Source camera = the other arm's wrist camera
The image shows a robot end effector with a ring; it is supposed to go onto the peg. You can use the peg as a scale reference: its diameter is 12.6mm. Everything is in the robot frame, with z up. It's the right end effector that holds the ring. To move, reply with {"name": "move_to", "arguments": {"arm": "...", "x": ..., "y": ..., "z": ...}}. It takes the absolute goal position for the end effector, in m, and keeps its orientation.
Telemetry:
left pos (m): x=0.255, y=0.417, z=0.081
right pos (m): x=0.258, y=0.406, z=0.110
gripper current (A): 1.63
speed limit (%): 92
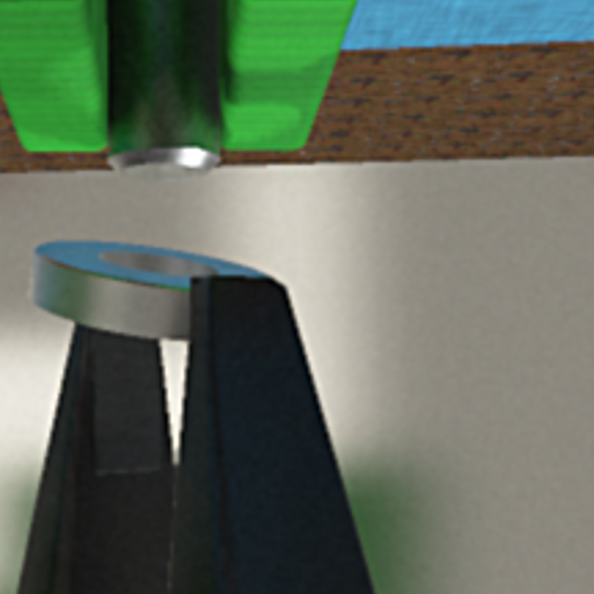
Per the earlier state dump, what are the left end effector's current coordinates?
x=0.255, y=0.417, z=0.081
